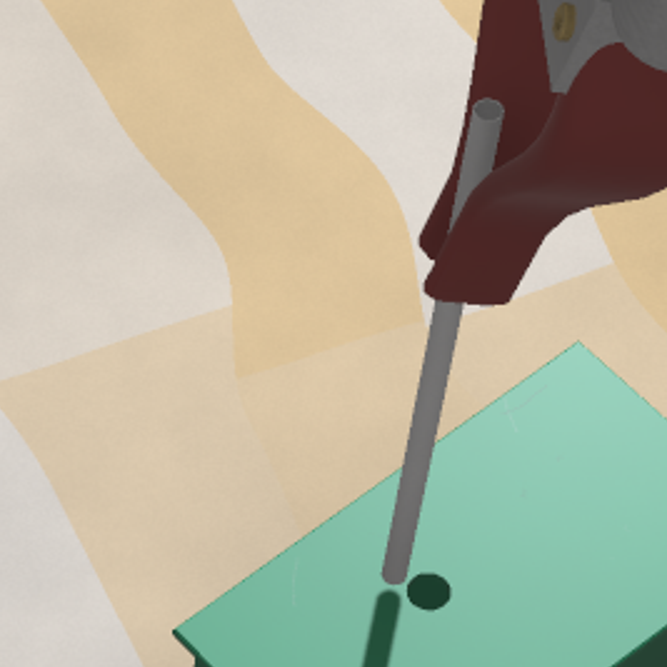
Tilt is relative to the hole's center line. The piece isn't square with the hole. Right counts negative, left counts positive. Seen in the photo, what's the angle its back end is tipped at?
-2°

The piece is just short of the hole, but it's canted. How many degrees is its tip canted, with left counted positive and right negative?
+2°

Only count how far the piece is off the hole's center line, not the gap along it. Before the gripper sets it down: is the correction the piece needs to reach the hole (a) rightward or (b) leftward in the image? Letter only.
a

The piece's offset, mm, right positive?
-6 mm

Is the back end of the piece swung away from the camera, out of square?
Yes
